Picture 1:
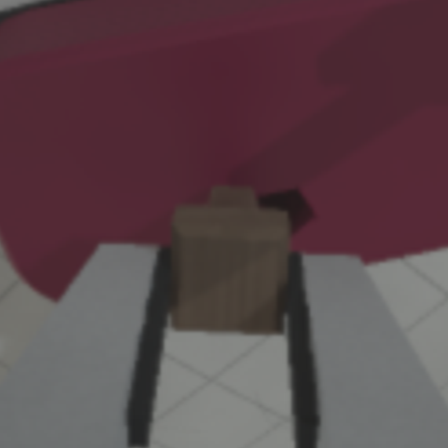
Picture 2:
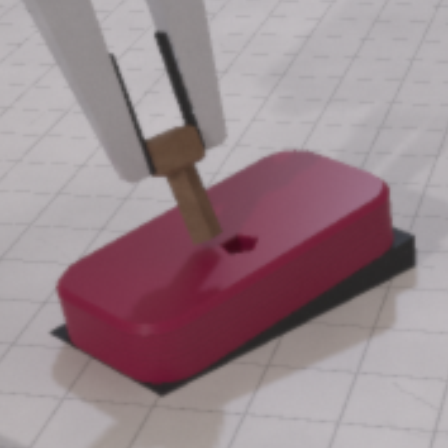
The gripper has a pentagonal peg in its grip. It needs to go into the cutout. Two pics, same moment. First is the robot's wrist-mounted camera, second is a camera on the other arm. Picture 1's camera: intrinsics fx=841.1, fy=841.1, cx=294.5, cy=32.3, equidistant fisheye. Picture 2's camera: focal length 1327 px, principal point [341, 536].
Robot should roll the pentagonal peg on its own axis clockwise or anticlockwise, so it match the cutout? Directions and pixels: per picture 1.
anticlockwise

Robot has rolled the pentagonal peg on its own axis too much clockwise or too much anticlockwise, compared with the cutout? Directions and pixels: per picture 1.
clockwise

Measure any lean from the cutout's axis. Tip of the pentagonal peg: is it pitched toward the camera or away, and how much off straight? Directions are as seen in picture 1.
Away, 23°

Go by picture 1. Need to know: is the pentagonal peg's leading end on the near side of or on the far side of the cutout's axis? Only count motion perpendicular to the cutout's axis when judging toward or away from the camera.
Near side

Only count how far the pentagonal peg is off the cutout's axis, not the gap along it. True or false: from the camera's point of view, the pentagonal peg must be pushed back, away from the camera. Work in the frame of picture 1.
True
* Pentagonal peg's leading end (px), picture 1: [231, 212]
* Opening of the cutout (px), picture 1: [282, 215]
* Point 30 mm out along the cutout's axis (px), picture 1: [306, 388]
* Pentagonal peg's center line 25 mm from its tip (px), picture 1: [228, 280]
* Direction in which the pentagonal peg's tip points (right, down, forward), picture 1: [-0.06, -0.07, 1.00]
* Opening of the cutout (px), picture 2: [239, 244]
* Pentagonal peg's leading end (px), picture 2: [206, 238]
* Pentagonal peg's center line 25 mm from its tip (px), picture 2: [165, 138]
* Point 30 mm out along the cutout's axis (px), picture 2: [219, 128]
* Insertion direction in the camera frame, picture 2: [0.10, 0.73, 0.67]
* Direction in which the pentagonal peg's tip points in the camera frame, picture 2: [0.35, 0.85, 0.39]
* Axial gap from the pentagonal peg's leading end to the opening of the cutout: 3.0 mm
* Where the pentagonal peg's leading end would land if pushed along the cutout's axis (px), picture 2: [208, 249]
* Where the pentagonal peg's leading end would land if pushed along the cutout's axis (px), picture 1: [230, 197]

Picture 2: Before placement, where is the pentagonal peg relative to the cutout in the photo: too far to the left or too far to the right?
It's too far to the left.

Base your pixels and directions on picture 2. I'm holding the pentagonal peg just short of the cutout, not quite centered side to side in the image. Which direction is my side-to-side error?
Leftward.

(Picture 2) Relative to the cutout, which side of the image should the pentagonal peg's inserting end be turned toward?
Left

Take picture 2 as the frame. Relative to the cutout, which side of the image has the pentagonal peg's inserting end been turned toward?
Right
